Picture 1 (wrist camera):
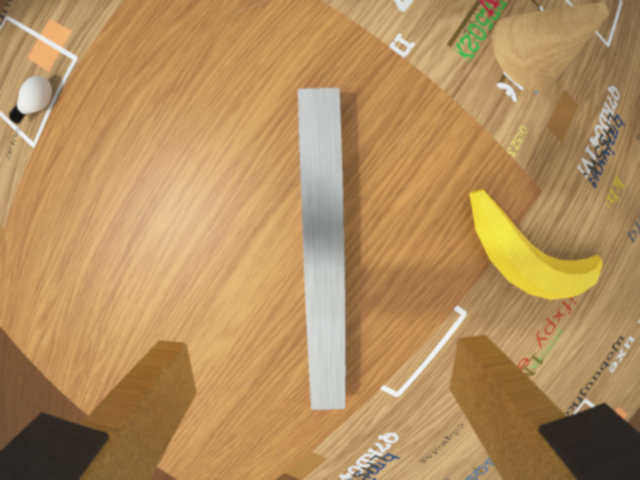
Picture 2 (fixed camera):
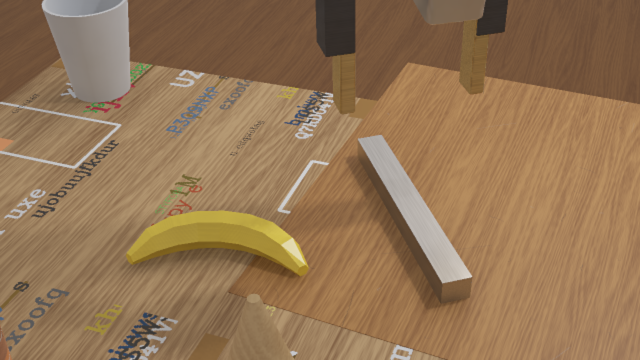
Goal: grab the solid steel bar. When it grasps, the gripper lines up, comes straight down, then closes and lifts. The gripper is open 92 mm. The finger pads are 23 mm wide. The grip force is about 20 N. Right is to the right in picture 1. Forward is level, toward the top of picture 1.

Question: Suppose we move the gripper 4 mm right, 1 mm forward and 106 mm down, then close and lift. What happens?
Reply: It's held firmly, and lifts cleanly.

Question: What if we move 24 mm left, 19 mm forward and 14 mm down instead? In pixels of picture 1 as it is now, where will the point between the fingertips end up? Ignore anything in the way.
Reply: (256, 304)

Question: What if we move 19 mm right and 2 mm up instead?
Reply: (380, 374)

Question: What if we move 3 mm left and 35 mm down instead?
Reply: (314, 329)

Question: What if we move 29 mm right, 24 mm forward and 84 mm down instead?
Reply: (372, 253)

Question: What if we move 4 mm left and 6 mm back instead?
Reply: (311, 386)

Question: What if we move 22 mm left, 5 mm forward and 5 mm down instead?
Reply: (258, 352)

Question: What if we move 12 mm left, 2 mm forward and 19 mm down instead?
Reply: (292, 342)

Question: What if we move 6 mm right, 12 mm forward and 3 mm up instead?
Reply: (343, 346)
